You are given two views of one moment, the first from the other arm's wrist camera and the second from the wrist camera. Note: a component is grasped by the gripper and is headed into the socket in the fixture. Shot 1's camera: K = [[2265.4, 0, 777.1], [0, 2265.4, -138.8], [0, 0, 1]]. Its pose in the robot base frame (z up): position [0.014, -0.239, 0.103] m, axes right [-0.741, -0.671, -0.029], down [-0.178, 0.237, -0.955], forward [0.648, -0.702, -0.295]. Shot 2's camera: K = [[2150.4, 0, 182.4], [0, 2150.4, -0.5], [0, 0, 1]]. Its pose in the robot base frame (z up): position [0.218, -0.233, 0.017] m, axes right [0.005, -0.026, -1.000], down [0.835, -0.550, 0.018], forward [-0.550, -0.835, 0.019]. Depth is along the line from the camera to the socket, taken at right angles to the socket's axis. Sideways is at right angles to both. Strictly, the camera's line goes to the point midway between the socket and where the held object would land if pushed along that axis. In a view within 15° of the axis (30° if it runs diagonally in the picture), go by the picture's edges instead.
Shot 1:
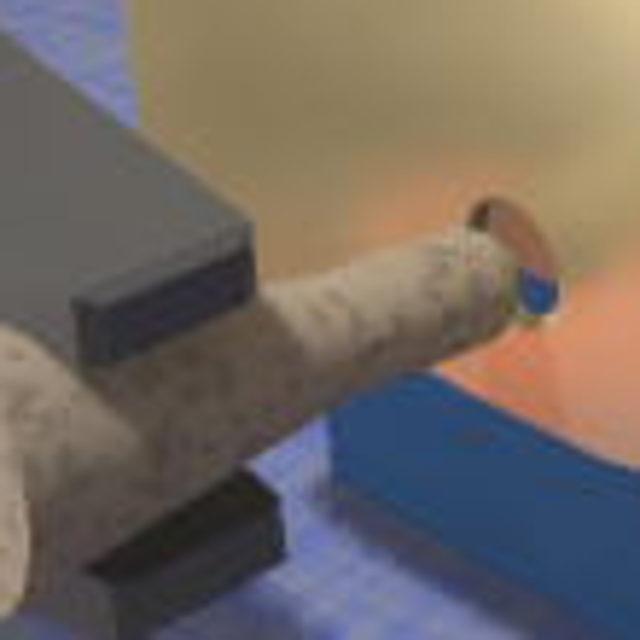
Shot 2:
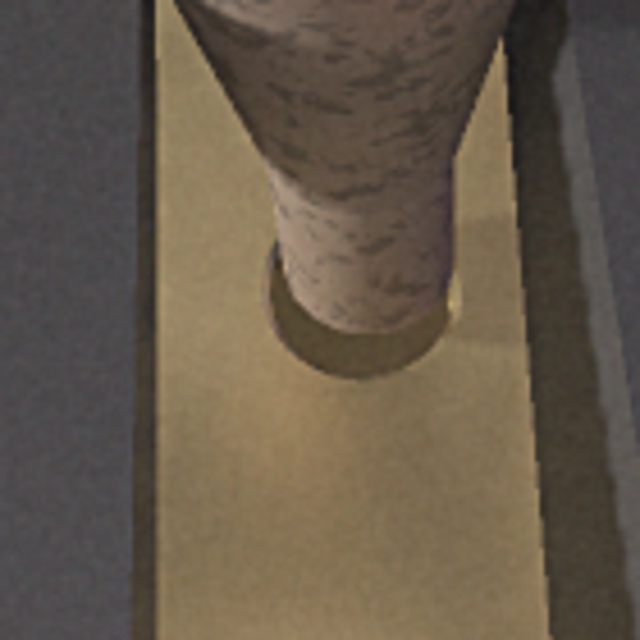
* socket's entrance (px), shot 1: (511, 263)
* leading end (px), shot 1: (490, 278)
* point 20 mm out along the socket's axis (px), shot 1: (332, 349)
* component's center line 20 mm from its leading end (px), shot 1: (303, 346)
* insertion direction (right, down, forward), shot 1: [0.67, -0.24, 0.70]
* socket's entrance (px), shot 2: (361, 287)
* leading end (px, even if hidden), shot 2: (369, 270)
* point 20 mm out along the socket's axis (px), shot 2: (376, 132)
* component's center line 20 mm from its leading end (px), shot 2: (358, 118)
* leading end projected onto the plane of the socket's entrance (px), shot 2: (368, 287)
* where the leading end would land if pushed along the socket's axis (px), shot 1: (511, 268)
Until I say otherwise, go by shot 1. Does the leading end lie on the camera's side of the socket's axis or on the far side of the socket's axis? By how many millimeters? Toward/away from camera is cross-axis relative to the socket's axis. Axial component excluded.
0.2 mm to the far side
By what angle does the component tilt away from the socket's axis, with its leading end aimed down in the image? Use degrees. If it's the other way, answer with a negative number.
5
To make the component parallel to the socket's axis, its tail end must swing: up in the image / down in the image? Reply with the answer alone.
down
